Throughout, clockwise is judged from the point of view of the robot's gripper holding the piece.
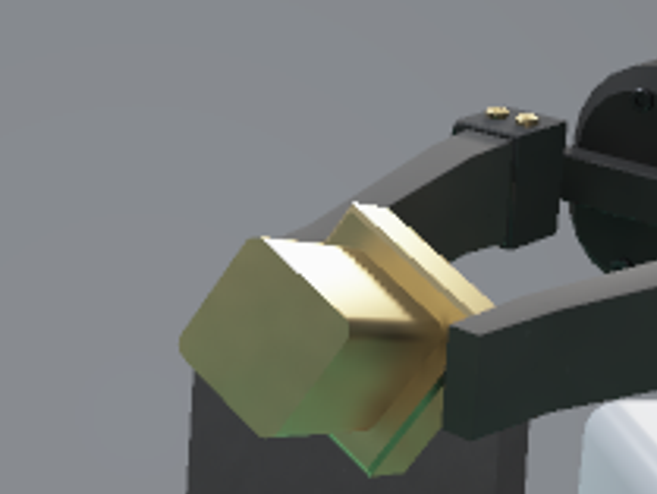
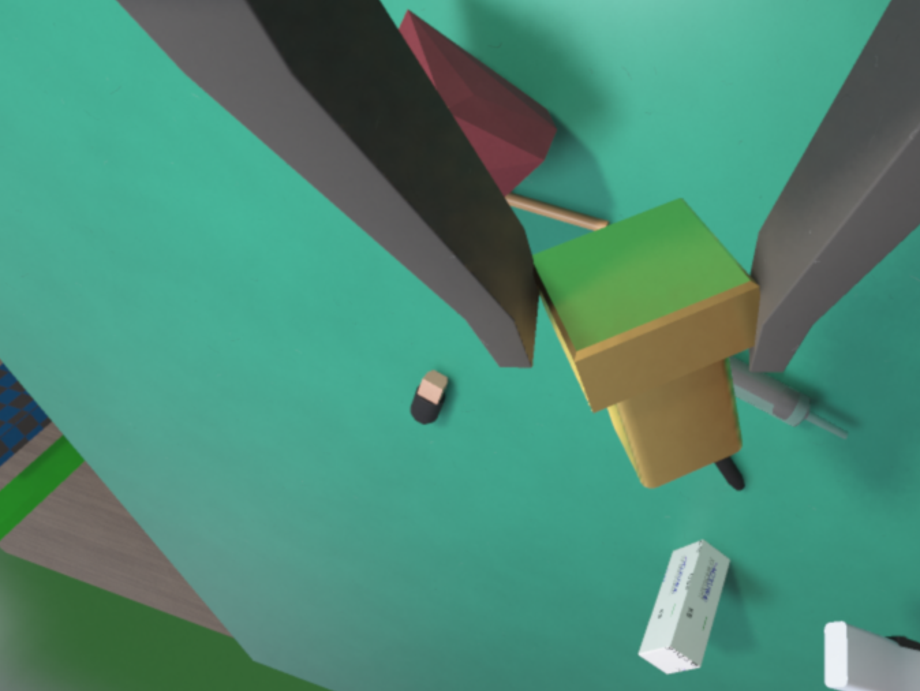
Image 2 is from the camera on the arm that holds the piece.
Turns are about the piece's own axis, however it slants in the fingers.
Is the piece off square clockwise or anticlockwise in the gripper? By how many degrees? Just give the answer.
anticlockwise, 23°
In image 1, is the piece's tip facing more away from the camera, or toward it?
toward
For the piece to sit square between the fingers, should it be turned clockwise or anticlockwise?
clockwise
